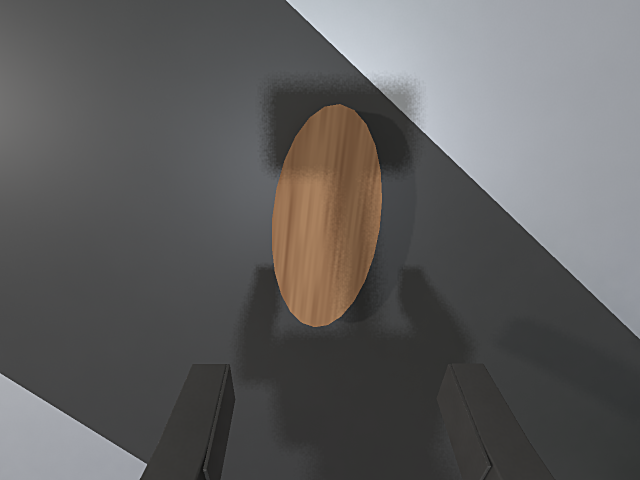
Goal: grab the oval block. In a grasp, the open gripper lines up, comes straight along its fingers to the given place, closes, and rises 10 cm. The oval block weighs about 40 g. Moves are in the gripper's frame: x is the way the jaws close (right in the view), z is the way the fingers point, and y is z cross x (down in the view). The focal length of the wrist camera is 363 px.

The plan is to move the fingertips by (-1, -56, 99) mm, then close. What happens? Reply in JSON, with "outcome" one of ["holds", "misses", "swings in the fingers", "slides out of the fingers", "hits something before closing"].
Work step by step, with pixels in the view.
Open fingertips: (258, 101) and (398, 104)
Their height above the table: 20 mm
Way in: clear.
Between the pads: nothing. They close 3 mm short of it.
Answer: {"outcome": "misses"}

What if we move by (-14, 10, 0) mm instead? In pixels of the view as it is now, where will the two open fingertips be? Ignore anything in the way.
(190, 403) and (390, 402)

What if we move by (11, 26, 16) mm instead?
(278, 388) and (443, 387)

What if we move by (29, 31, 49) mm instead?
(323, 329) and (456, 329)

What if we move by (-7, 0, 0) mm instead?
(208, 382) and (418, 381)

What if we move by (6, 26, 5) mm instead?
(261, 416) and (439, 415)

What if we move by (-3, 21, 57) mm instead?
(252, 300) and (386, 301)

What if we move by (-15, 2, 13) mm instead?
(192, 350) and (382, 350)

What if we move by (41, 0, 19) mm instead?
(364, 332) and (542, 333)
